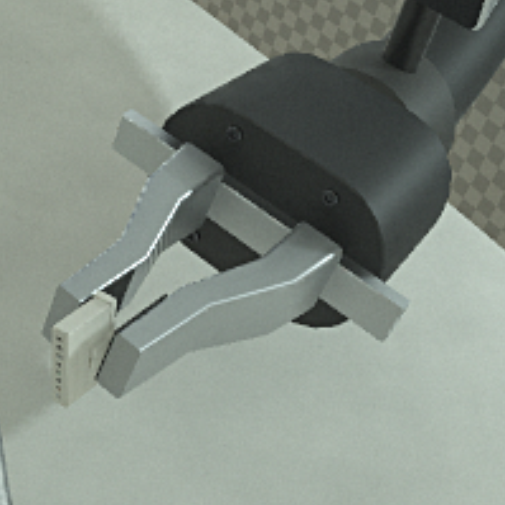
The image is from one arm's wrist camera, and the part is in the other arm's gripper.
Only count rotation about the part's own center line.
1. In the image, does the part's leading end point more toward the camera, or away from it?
toward

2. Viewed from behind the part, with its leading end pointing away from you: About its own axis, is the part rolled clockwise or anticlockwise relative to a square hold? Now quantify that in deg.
15° clockwise
